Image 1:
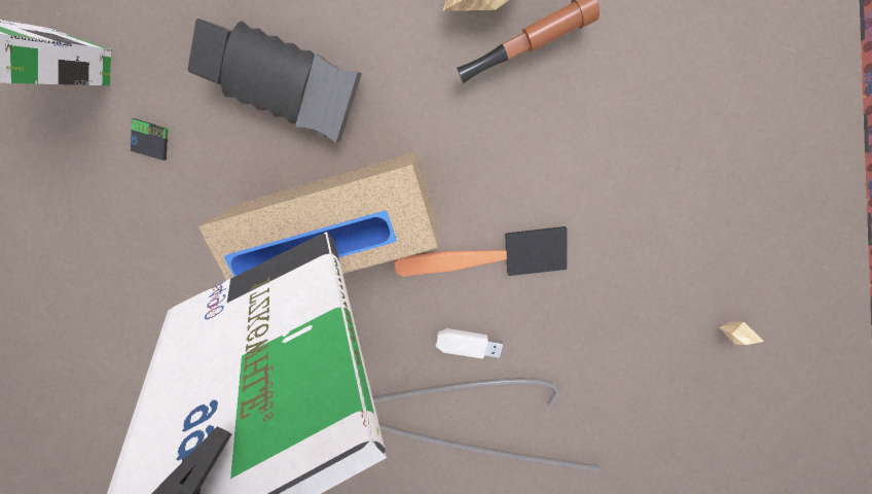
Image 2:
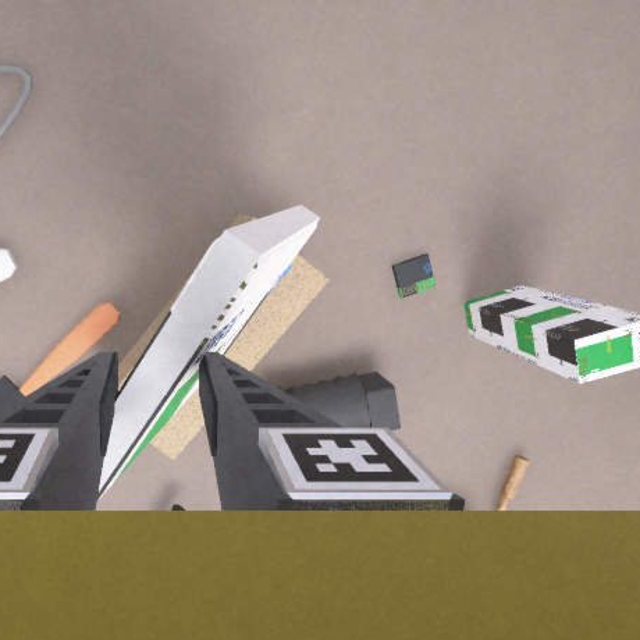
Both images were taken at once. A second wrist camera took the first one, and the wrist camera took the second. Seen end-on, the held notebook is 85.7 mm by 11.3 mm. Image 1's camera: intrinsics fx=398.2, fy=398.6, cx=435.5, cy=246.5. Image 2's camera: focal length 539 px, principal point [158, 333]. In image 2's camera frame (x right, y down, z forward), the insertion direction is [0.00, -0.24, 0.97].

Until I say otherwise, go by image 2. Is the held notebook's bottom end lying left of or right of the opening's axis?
right
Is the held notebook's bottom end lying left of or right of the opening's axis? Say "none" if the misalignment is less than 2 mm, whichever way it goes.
right
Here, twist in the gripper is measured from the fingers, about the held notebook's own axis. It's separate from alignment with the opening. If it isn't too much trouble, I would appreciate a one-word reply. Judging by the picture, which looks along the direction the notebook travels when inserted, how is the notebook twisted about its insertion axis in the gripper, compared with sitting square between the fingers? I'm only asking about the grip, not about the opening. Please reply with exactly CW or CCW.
CW
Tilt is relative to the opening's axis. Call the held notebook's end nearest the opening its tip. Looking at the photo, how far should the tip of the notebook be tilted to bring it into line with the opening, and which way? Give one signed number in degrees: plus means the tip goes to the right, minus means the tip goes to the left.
-21.8°
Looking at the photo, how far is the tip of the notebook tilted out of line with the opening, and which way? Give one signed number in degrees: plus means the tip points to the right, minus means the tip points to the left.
21.8°
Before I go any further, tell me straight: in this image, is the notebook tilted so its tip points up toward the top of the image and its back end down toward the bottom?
Yes
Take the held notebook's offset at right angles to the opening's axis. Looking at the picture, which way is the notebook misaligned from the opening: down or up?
Up
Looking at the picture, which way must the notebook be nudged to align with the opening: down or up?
Down
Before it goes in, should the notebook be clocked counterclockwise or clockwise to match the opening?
clockwise
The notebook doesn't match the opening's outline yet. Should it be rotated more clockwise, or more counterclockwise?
It should be rotated more clockwise.
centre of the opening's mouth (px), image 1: [309, 249]
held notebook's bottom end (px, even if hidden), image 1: [255, 276]
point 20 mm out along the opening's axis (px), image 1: [297, 264]
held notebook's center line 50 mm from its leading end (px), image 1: [250, 347]
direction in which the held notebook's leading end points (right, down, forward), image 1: [-0.32, -0.51, 0.80]
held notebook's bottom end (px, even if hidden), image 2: [251, 295]
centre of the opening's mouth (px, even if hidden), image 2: [214, 330]
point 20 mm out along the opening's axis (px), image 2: [218, 341]
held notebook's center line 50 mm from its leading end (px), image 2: [220, 323]
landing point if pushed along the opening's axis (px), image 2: [245, 289]
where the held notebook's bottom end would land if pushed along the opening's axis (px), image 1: [268, 263]
